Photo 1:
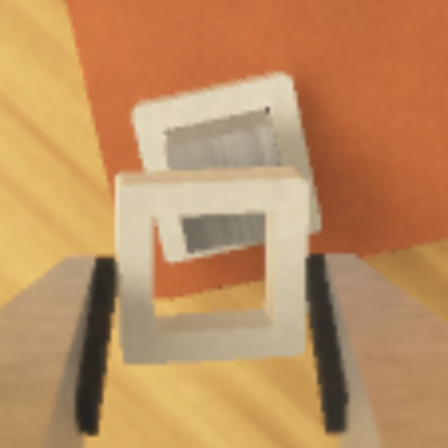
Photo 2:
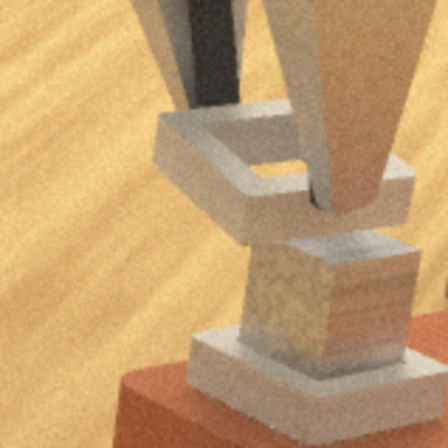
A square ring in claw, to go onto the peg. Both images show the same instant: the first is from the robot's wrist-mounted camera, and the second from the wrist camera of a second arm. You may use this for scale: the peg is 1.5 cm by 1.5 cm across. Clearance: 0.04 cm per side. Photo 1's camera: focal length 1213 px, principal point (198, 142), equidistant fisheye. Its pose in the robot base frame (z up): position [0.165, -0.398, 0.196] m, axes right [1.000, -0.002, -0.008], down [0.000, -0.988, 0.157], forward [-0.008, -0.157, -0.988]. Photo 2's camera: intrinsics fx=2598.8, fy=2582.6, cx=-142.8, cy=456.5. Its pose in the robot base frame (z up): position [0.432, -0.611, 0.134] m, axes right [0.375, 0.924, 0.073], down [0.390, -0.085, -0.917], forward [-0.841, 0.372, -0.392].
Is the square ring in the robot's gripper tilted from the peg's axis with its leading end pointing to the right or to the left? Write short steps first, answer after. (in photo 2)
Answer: Leading end at (277, 193)
10 mm back along its center line: (289, 121)
If it were straight, that would be at (288, 116)
The difference has a component of 2.2 px to the right
At about 8.16 px/mm, that's 2.2 / 8.16 = 0.3 mm
Its rear end leans asin(0.3 / 10) = 2° that way, so its leading end points to the left
=> left
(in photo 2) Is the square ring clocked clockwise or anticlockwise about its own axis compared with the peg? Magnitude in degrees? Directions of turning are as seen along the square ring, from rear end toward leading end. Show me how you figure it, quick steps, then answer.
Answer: Across its leading end, its midline runs from (192, 204) to (359, 182)
Matched to the peg, that would run from (203, 212) to (347, 174)
So it's rolled about 12° clockwise
=> 12° clockwise
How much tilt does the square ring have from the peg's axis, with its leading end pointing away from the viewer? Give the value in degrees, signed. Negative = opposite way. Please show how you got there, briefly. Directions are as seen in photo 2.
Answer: Leading end at (277, 193)
10 mm back along its center line: (289, 121)
If it were straight, that would be at (288, 116)
The difference has a component of 3.3 px toward the viewer
At about 2.07 px/mm, that's 3.3 / 2.07 = 1.6 mm
Its rear end leans asin(1.6 / 10) = 9° that way, so its leading end points away from the viewer
=> 9
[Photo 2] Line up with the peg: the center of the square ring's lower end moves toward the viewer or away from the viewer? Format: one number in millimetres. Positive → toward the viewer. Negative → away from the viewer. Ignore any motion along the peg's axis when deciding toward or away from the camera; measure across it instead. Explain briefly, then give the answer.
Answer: Leading end at (277, 193), peg at (337, 239)
Gap along the axis ≈ 5.6 mm
Pushed straight on, it lands at (271, 235)
Its miss has a component of 4.2 px toward the viewer
Scale that way ≈ 2.34 px/mm
Offset = 4.2 / 2.34 = 1.8 mm
=> -1.8
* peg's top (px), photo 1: (229, 190)
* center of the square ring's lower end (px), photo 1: (206, 257)
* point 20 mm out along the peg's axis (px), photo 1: (232, 223)
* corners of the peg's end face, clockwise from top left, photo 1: (163, 149), (272, 125), (294, 231), (187, 254)
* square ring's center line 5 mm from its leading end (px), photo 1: (212, 269)
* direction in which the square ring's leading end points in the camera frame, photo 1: [-0.14, -0.22, 0.97]
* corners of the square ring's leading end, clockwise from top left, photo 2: (147, 162), (311, 142), (410, 225), (239, 248)
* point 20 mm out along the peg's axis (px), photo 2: (361, 87)
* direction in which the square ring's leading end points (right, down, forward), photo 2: [-0.07, 0.84, 0.53]
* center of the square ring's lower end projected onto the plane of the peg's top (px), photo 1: (206, 246)
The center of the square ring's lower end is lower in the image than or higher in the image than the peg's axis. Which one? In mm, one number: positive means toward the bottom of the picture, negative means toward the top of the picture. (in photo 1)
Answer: 7.9
